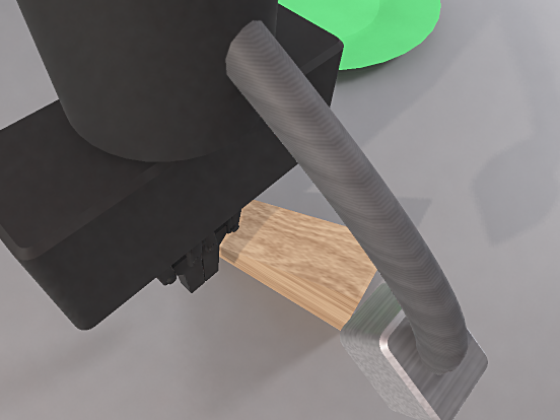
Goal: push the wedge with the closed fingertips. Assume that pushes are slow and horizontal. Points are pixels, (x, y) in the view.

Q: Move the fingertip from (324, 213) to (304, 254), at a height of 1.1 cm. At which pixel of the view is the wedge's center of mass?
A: (300, 257)

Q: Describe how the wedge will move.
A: It slides along with almost no turn.
